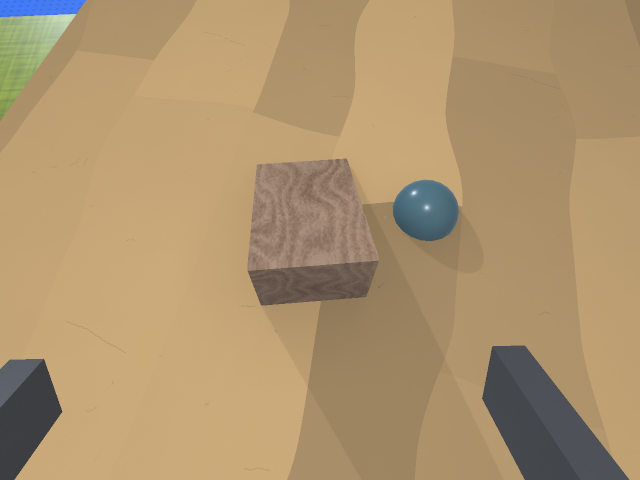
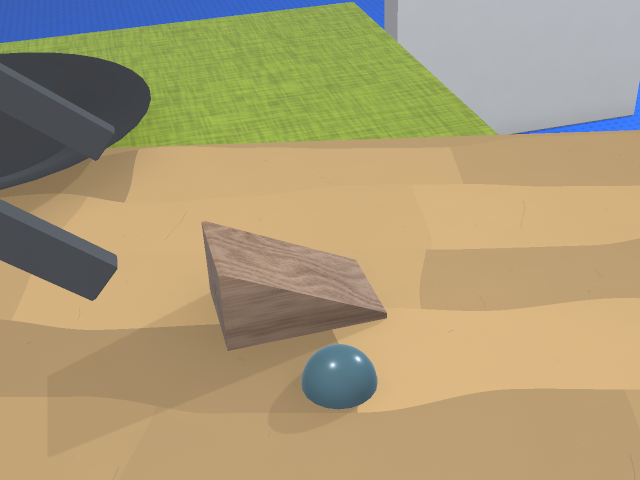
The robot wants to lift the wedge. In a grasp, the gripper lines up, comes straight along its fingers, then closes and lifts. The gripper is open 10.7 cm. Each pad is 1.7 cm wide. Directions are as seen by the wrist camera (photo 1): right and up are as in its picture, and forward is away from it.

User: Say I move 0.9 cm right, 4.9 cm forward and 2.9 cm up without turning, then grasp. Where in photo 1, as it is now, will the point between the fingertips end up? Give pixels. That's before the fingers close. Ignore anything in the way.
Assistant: [312, 255]

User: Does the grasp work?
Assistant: Yes.

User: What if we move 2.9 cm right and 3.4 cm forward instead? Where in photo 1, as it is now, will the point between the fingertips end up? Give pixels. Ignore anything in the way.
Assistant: [372, 342]

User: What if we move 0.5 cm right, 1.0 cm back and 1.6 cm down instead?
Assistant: [291, 459]

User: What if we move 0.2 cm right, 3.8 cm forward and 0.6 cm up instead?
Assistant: [292, 322]

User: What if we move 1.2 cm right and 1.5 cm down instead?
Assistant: [319, 435]
